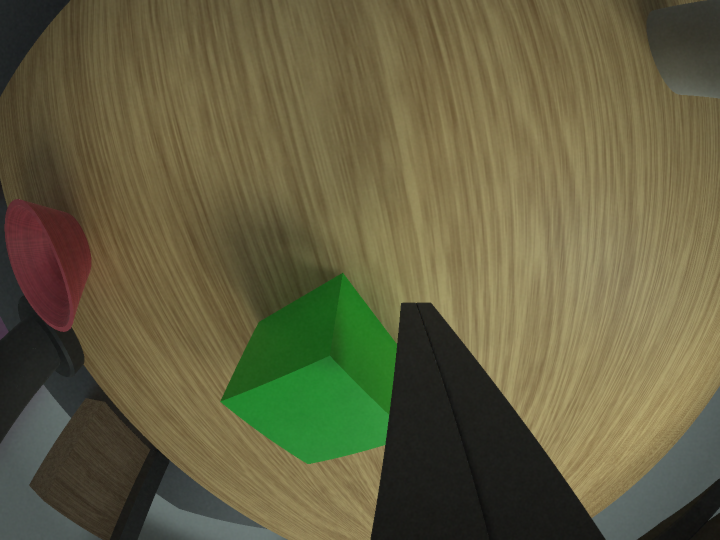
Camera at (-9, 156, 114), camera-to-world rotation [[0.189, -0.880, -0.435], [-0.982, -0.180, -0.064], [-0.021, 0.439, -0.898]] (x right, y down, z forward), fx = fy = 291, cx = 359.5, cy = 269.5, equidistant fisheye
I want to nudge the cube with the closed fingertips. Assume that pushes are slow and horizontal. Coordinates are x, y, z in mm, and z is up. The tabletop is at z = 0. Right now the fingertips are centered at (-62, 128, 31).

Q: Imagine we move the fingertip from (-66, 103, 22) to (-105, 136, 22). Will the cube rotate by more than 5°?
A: Yes.
